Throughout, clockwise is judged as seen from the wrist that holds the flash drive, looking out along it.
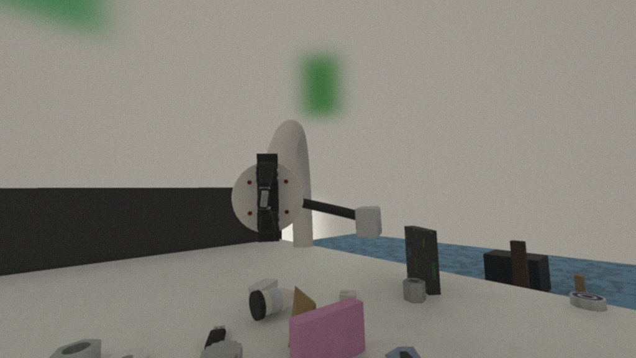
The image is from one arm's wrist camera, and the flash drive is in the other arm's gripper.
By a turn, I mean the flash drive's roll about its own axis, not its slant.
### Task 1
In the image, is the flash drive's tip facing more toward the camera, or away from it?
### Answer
toward

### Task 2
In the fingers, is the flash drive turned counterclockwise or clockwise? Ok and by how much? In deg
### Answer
counterclockwise, 7°
